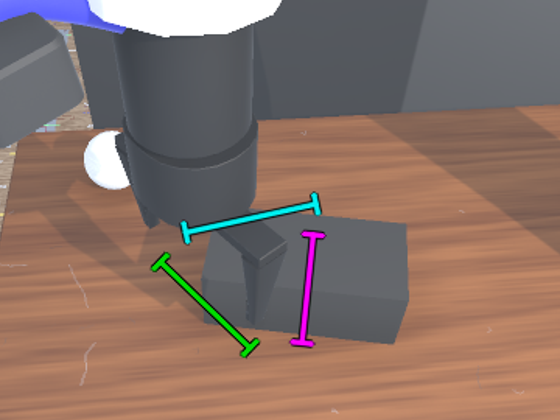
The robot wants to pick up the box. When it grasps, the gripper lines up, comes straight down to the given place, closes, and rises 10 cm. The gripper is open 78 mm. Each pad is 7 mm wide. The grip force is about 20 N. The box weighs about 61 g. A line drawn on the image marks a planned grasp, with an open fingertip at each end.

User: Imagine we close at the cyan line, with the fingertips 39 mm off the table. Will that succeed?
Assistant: No.
